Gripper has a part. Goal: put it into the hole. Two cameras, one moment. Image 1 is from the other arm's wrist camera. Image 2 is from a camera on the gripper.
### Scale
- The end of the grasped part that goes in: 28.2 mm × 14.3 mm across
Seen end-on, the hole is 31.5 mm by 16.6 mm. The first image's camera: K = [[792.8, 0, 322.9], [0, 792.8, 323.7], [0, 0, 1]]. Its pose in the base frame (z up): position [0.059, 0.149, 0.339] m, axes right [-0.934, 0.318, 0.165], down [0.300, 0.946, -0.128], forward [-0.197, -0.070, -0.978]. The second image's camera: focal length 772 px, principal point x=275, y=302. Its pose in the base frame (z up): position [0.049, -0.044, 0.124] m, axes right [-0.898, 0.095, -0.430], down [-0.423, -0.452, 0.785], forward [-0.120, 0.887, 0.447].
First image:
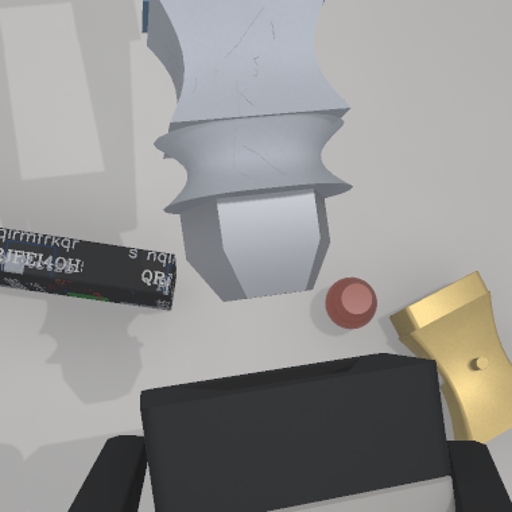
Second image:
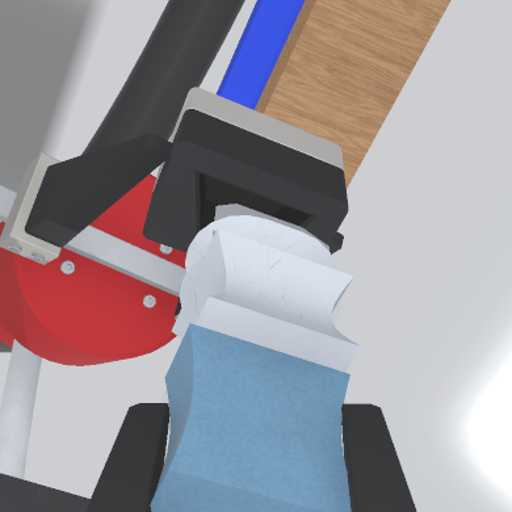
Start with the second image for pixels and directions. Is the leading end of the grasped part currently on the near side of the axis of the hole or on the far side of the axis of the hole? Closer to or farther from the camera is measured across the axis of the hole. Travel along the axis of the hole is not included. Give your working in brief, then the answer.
The second image: leading end at x=262, y=229, hole at x=244, y=221
The first image: leading end at x=272, y=295, hole at x=279, y=376
Let g be the gap along the axis, d the offset away from the second image's camera, and s the offset to the right in the second image
s ≈ 4.8 mm
In the second image it looks 1.7 mm out along the axis: 0.54 g + 0.84 d - 0.02 s = 1.7
In the first image it looks 15.0 mm out along the axis: 1.0 g - 0.08 d + 0.05 s = 15.0
Solving: g = 14.2 mm, d = -7.0 mm
Answer: near side
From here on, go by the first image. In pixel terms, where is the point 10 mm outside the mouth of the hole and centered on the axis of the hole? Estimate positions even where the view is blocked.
x=271, y=319
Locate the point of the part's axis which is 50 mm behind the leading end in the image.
x=234, y=21
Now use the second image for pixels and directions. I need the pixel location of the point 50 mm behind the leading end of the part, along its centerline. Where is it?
x=257, y=370
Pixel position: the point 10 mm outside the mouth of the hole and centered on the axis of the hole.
x=242, y=242
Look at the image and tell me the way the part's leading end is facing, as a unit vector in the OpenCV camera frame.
[0.01, -0.62, 0.78]
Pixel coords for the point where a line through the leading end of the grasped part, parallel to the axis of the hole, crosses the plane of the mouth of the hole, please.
x=264, y=199
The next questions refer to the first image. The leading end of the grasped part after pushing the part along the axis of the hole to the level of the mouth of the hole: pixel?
x=283, y=371
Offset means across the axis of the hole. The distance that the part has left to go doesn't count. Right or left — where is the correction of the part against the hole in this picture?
Left
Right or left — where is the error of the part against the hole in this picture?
Right
